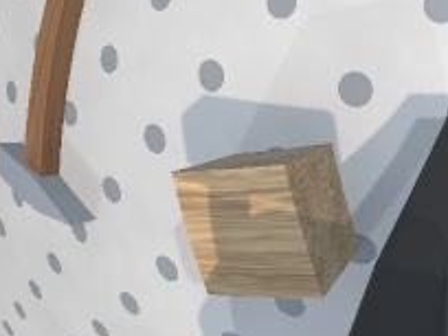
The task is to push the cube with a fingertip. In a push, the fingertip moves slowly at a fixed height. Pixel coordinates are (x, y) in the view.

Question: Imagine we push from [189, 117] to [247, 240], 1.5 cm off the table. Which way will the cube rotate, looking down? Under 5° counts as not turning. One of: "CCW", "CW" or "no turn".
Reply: CCW

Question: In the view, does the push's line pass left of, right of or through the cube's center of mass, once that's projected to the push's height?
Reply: Left of it

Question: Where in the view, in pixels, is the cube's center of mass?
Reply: [270, 217]

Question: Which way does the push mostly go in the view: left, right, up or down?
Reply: down
